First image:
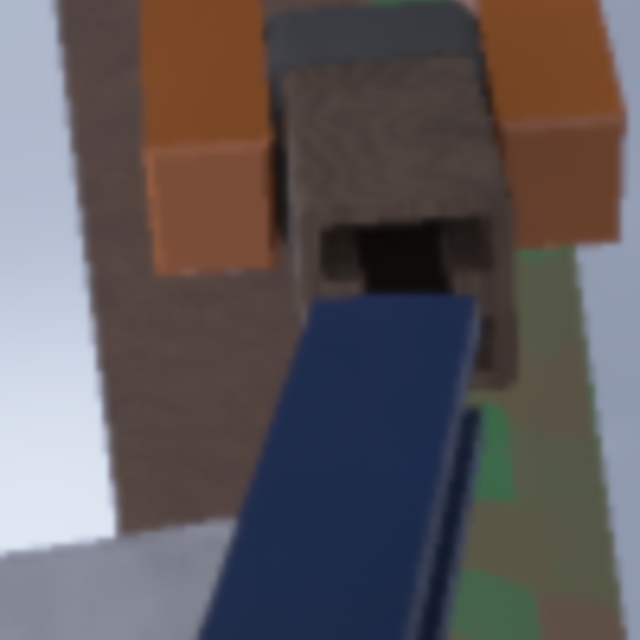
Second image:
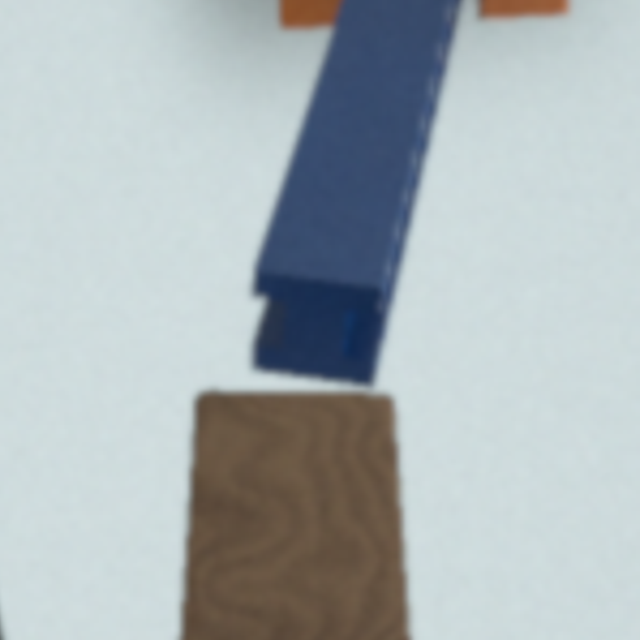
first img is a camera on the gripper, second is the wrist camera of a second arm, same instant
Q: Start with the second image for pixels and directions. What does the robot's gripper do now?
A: Tilt the grasped peg's rear end 10.3 deg left, pivoting on its tip. Move the grasped peg 2.2 mm left and 2.1 mm away from the camera. Then guide it straight in.
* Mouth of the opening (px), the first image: (409, 299)
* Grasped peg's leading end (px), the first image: (399, 370)
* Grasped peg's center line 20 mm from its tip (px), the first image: (371, 479)
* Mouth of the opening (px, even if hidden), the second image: (293, 466)
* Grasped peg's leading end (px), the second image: (314, 330)
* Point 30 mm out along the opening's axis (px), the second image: (293, 283)
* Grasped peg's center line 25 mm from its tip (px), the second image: (351, 196)
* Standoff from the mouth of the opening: 18.8 mm
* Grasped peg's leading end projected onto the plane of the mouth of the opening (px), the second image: (316, 450)
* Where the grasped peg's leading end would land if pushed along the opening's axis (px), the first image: (383, 279)
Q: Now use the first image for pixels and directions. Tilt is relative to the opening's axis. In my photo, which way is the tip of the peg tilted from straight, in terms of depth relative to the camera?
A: Away from the camera
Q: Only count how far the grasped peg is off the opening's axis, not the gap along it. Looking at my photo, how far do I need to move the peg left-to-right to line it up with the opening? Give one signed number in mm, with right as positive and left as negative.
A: +1.9 mm
